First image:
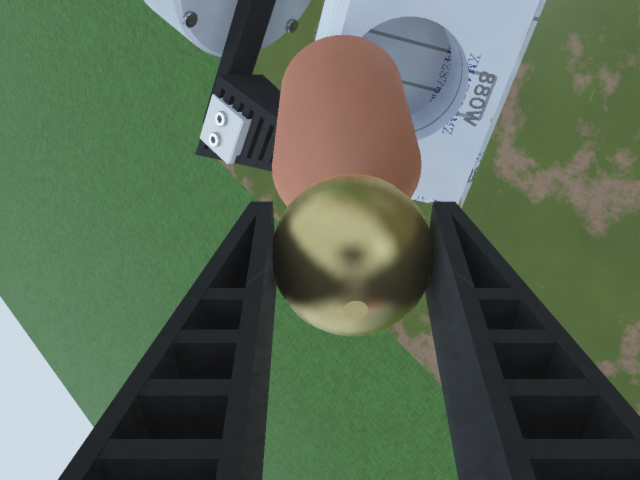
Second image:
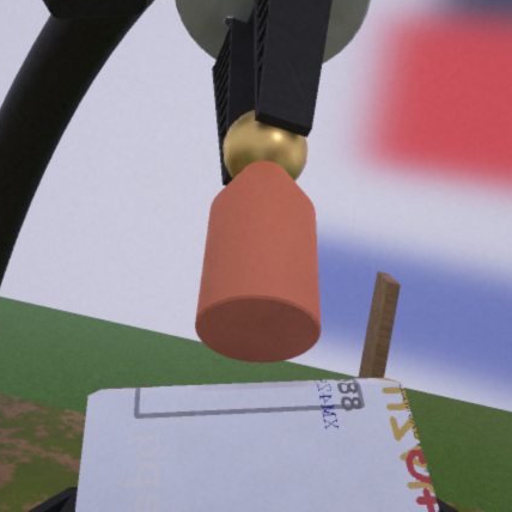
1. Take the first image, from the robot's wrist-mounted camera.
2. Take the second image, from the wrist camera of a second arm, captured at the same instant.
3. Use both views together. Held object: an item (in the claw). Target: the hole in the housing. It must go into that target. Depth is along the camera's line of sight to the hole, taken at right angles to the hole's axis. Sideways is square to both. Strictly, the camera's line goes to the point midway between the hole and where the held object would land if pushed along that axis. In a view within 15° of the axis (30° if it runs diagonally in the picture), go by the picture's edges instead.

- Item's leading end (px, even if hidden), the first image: [341, 94]
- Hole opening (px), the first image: [405, 82]
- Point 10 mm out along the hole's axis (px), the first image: [412, 94]
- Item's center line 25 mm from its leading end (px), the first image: [345, 147]
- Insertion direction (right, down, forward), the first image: [-0.04, -0.49, 0.87]
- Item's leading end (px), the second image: [257, 332]
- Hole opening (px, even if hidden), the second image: [240, 421]
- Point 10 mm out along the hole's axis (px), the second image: [237, 378]
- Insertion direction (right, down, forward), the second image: [0.09, 0.68, -0.73]
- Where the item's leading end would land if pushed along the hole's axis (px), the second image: [263, 387]
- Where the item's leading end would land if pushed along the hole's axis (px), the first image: [338, 79]

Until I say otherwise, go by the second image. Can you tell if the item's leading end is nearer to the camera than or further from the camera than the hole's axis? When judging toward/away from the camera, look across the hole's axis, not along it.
Nearer

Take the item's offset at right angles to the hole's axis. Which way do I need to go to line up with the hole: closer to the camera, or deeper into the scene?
Deeper into the scene.

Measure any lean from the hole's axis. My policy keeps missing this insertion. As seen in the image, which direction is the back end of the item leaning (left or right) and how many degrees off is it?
Right, 8 degrees

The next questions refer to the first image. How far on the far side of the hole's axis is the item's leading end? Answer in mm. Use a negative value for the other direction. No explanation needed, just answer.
-7.6

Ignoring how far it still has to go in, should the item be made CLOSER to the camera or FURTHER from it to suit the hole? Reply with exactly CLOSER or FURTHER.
FURTHER

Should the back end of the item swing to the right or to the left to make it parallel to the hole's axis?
Right

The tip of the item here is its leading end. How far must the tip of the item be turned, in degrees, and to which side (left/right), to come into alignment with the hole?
5 degrees, left
